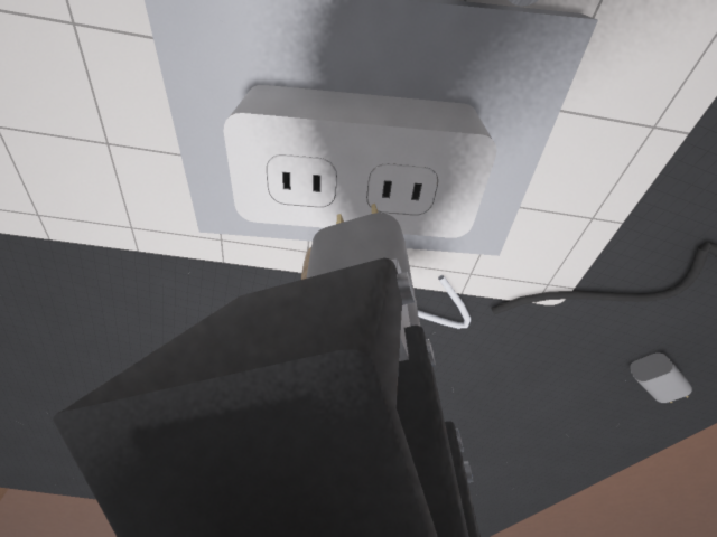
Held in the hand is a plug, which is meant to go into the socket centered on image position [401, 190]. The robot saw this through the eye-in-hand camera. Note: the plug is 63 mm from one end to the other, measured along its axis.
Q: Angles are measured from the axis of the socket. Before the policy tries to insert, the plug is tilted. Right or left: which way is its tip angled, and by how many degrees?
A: Left, 2 degrees
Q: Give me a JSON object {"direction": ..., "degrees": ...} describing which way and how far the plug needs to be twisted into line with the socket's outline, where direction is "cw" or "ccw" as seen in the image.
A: {"direction": "cw", "degrees": 23}
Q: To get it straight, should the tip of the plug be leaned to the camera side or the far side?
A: Lean it 3° to the camera side.
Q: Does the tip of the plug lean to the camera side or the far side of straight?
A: It leans to the far side, by 3°.
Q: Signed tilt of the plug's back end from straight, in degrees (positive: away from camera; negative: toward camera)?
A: -3°
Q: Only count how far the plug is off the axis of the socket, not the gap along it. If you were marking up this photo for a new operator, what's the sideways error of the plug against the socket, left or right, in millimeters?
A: Left, 17.1 mm
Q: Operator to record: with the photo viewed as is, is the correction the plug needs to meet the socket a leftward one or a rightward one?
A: Rightward
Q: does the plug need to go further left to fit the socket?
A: no
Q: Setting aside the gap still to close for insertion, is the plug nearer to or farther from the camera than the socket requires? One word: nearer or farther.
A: nearer
